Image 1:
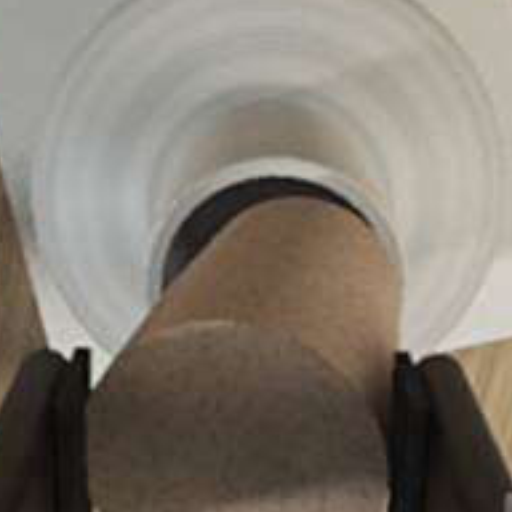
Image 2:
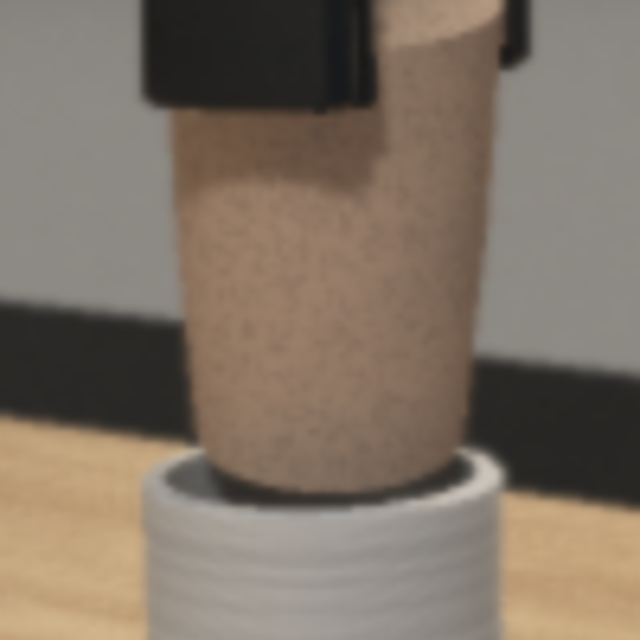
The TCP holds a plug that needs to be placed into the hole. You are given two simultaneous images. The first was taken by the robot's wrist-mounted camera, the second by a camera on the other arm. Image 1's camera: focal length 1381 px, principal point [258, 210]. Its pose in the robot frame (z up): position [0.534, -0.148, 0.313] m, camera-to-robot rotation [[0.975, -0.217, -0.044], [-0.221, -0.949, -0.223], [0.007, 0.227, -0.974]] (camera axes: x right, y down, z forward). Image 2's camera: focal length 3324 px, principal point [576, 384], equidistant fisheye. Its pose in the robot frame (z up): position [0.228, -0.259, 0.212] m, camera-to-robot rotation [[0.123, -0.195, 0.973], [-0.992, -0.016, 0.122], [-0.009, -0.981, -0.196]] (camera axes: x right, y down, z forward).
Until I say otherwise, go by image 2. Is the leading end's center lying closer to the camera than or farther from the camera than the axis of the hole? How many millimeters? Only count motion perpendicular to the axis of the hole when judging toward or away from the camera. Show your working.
Image 2: leading end at [329, 434], hole at [320, 472]
Image 1: leading end at [300, 291], hole at [275, 287]
Let g be the gap along the axis, d the offset away from image 2's camera, and s the offset to the right in image 2
s ≈ 0.9 mm
In image 2 it looks 3.6 mm out along the axis: 0.98 g + 0.22 d = 3.6
In image 1 it looks 3.1 mm across the axis (right is positive): 0.94 d + 0.35 s = 3.1
Solving: g = 3.0 mm, d = 3.0 mm
So: farther, 3.0 mm
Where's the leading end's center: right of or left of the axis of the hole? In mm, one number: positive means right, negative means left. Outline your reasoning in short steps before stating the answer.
Leading end at [329, 434], hole at [320, 472]
Gap along the axis ≈ 3.0 mm
Pushed straight in, it lands at [330, 465]
Its miss has a component of 10.1 px right
Scale that way ≈ 10.61 px/mm
Offset = 10.1 / 10.61 = 1.0 mm
So: 1.0
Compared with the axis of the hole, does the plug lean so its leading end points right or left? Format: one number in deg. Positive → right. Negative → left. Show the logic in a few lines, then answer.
Leading end at [329, 434]
30 mm back along its center line: [332, 135]
If it were straight, that would be at [323, 118]
The difference has a component of 8.5 px right
At about 10.88 px/mm, that's 8.5 / 10.88 = 0.8 mm
Its rear end leans asin(0.8 / 30) = 2° that way, so its leading end points left
So: -2
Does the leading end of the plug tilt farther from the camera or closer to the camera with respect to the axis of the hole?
farther
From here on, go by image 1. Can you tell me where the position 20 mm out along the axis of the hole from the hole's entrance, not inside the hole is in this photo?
[278, 337]
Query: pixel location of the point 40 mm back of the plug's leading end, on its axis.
[237, 448]
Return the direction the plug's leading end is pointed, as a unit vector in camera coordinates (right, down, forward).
[0.19, -0.33, 0.92]
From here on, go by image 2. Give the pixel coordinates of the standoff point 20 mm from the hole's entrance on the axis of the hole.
[315, 261]
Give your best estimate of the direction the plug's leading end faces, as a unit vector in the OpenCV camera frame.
[-0.04, 0.91, 0.41]
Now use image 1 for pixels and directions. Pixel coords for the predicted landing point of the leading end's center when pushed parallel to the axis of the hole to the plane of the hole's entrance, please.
[300, 284]
